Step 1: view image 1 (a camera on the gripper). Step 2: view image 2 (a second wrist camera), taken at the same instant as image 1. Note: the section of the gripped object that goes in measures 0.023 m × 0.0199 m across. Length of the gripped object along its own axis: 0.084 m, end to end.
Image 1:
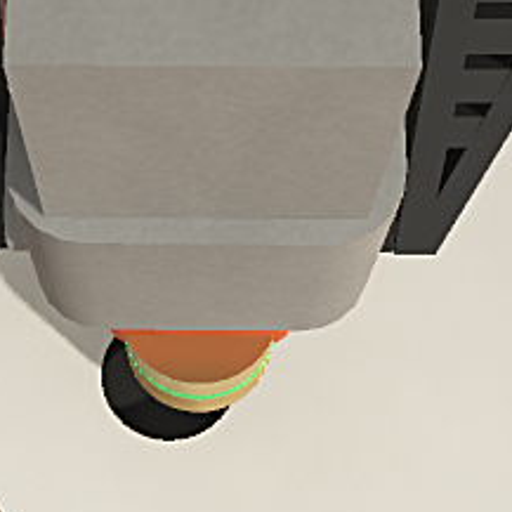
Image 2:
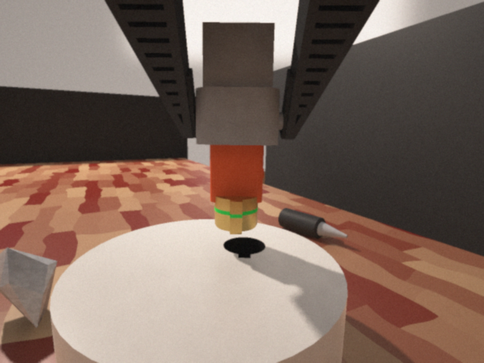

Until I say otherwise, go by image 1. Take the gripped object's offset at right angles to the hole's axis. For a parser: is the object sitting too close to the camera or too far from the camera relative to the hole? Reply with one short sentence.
It is too far from the camera.
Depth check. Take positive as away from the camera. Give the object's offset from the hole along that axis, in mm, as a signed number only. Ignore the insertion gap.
+1
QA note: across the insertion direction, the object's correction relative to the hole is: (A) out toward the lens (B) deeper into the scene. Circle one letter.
A
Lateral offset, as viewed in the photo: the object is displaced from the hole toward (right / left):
Right
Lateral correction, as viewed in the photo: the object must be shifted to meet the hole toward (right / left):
Left
